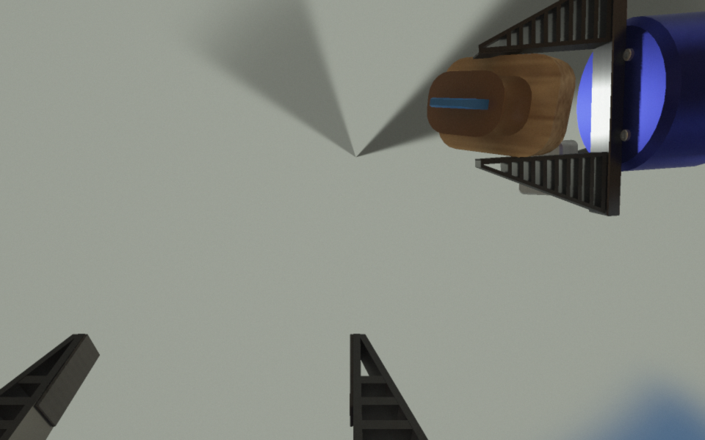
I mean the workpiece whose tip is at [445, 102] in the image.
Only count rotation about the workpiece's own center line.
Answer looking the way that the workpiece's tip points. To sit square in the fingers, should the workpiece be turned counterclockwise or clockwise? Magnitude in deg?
clockwise, 10 degrees
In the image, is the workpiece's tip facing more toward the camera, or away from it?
toward
